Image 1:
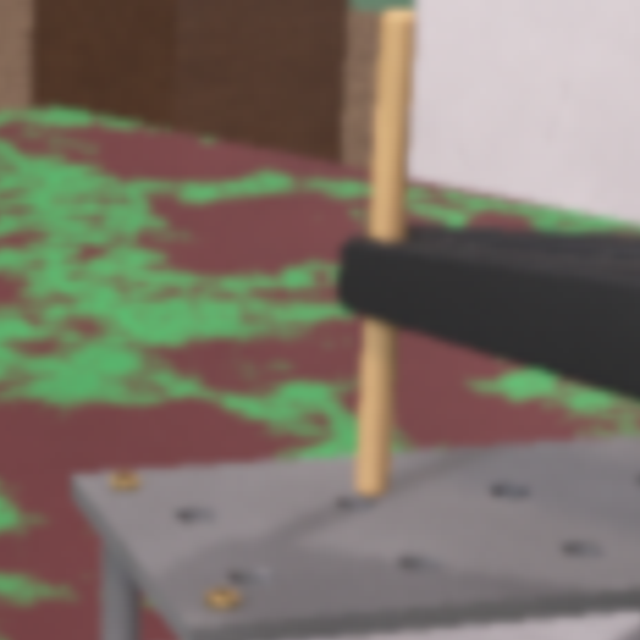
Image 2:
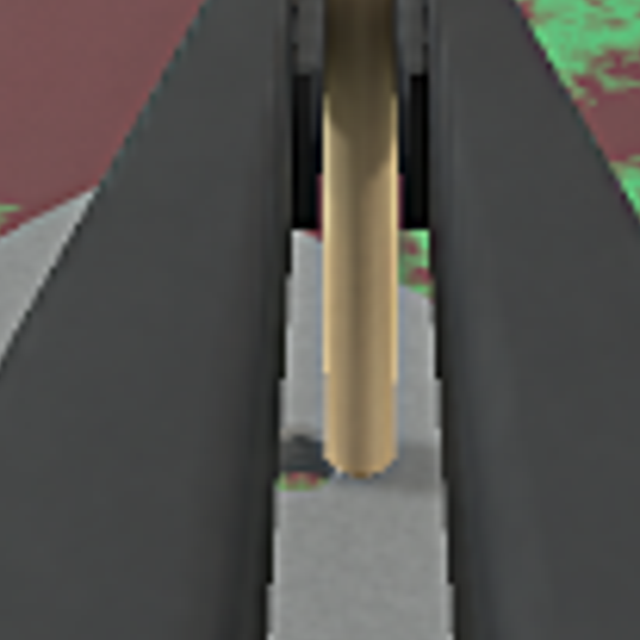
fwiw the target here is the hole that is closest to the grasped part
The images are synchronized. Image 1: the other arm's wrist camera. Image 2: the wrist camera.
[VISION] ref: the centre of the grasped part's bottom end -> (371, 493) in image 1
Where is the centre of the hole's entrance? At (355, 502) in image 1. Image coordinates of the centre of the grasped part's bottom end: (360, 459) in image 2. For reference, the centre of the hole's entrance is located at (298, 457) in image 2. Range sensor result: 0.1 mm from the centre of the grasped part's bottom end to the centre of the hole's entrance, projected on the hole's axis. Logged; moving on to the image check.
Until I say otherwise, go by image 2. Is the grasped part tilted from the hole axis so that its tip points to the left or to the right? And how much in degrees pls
0.0°
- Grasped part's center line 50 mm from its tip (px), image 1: (395, 96)
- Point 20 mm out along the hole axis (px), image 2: (296, 143)
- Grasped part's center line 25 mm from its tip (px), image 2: (360, 63)
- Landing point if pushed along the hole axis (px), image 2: (360, 461)
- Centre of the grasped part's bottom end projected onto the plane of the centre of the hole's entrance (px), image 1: (371, 494)
